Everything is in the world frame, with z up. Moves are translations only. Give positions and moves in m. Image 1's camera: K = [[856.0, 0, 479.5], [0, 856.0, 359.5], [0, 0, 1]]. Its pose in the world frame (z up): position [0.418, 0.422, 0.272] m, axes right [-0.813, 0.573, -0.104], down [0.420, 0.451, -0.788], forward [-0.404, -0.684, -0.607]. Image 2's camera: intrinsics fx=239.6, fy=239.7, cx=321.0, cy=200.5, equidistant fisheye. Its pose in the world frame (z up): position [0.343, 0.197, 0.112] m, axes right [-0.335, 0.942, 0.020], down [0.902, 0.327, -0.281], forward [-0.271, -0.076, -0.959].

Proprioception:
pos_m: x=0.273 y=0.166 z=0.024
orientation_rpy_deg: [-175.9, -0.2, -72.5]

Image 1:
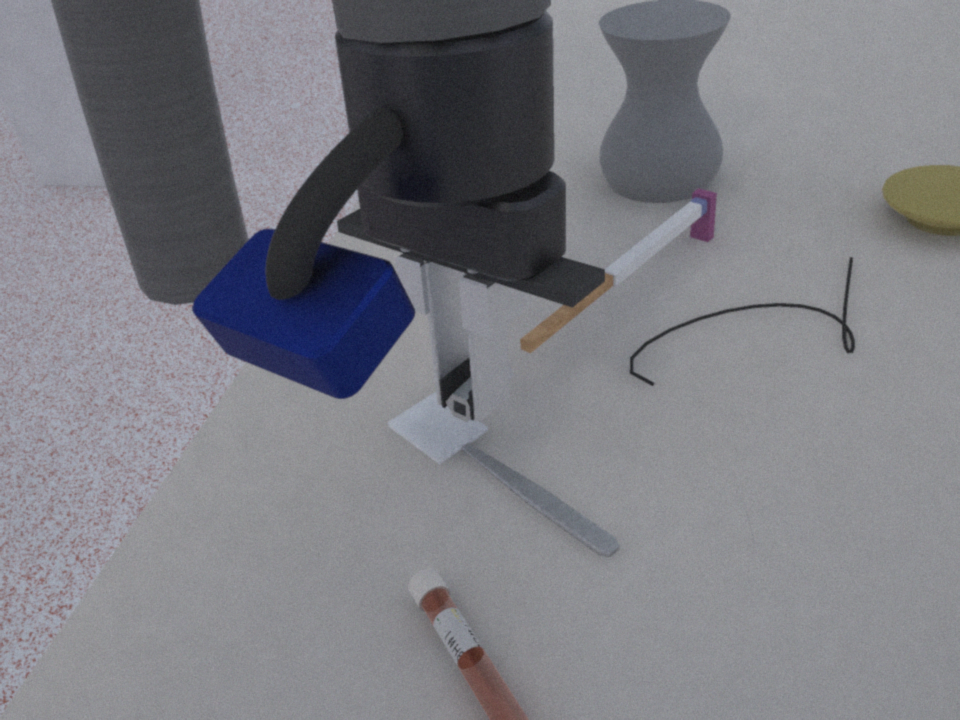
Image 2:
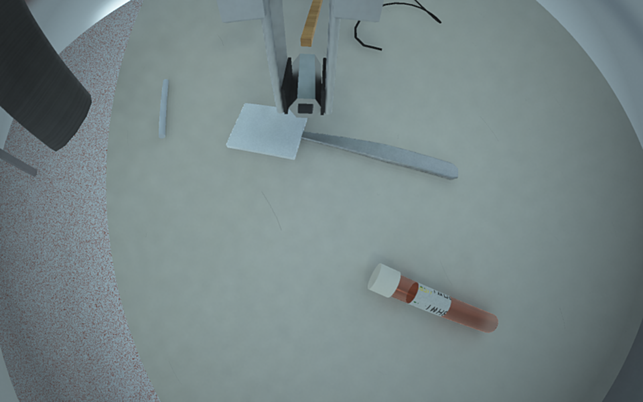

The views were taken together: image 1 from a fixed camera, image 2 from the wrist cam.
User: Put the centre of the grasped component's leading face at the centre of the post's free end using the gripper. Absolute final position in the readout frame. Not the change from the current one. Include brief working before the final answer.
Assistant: Now at x=0.273 y=0.166 z=0.024
Move by x=-0.021 y=-0.009 z=-0.002
x: 0.273 - 0.021 = 0.252
y: 0.166 - 0.009 = 0.157
z: 0.024 - 0.002 = 0.022
=> x=0.252 y=0.157 z=0.022
